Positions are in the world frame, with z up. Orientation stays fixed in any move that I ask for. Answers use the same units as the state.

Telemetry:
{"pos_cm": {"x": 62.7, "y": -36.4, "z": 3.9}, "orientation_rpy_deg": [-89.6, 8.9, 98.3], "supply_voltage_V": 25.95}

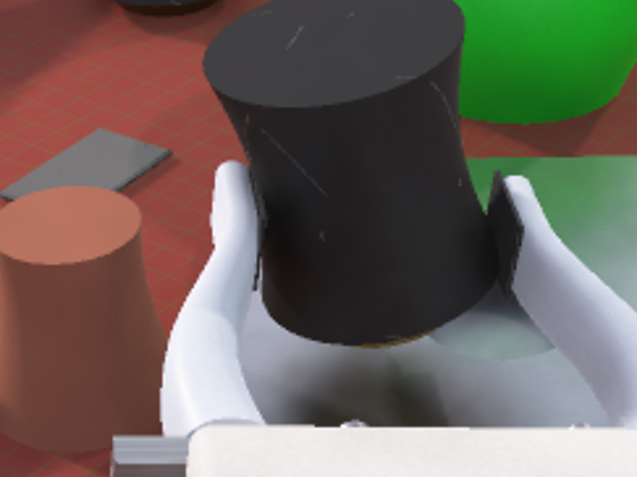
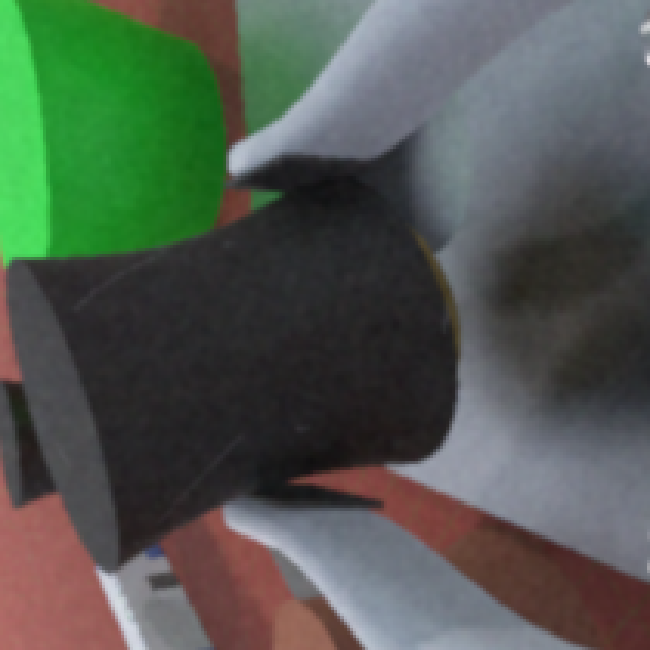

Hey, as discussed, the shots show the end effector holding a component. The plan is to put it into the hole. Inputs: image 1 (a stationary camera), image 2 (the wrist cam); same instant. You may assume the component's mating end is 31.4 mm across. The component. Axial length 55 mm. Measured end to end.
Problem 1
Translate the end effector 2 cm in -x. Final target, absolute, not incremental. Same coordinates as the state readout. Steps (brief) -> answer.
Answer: Now at {"x": 62.7, "y": -36.4, "z": 3.9}
Move by {"x": -2.0, "y": 0.0, "z": 0.0}
x: 62.7 - 2.0 = 60.7
y: -36.4 + 0.0 = -36.4
z: 3.9 + 0.0 = 3.9
Answer: {"x": 60.7, "y": -36.4, "z": 3.9}
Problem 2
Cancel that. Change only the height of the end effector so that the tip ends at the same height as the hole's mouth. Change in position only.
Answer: {"x": 0.0, "y": 0.0, "z": -1.0}
